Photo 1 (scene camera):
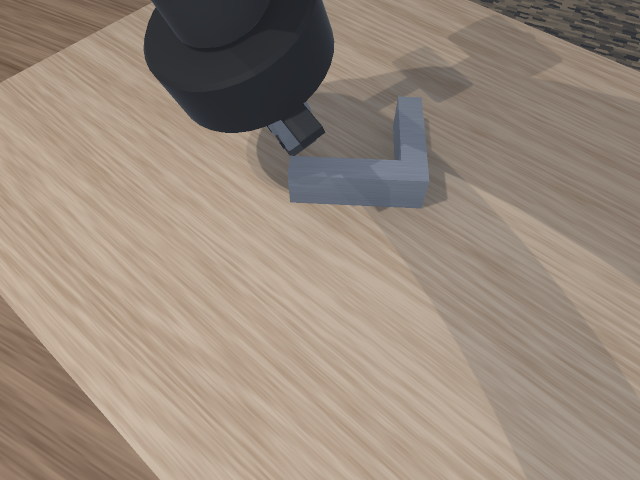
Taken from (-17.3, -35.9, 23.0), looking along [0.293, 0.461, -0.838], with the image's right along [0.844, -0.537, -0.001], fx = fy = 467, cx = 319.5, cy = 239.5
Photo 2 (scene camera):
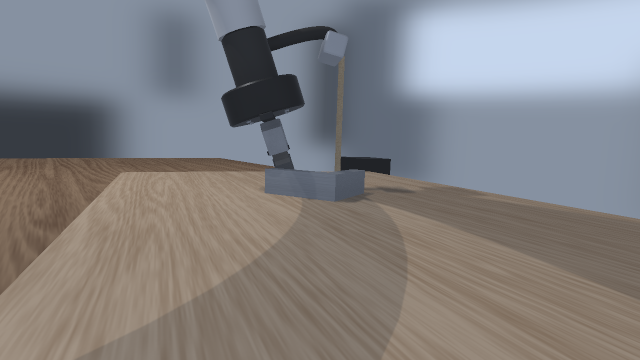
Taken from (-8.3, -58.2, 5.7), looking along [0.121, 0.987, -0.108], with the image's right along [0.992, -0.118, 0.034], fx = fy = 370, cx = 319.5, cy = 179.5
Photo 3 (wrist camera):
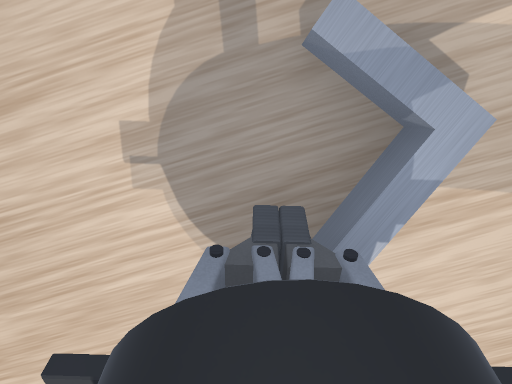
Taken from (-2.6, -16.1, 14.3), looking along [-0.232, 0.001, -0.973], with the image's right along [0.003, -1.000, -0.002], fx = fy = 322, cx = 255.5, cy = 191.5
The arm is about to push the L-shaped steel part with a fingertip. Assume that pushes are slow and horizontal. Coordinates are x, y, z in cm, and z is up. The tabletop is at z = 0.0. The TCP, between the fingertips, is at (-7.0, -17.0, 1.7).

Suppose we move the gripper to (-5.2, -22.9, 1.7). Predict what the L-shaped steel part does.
It slides, and turns counterclockwise by about 40° (seen from above).
